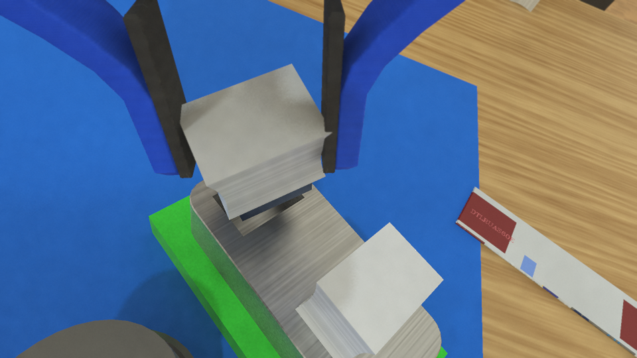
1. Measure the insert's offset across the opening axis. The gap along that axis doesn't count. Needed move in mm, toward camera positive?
-1.1 mm
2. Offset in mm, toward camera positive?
1.1 mm
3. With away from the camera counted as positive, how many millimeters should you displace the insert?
1.1 mm
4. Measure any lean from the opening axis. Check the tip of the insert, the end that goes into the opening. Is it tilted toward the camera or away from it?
Away from it
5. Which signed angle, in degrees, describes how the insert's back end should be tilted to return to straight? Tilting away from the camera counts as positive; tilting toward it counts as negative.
+14°
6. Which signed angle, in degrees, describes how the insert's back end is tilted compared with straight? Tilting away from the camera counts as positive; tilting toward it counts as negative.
-14°
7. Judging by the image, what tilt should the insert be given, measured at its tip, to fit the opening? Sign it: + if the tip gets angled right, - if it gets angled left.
-11°
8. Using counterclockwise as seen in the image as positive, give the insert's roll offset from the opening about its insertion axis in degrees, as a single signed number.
-13
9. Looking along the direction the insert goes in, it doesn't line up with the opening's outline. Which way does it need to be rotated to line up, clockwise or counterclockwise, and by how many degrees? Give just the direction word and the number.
counterclockwise 13
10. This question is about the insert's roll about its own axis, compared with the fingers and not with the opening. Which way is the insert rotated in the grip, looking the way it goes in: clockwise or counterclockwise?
counterclockwise
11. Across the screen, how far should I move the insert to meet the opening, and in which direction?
1.4 mm to the left
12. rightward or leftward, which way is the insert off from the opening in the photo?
rightward
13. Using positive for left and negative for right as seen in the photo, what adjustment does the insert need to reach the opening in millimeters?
+1.4 mm
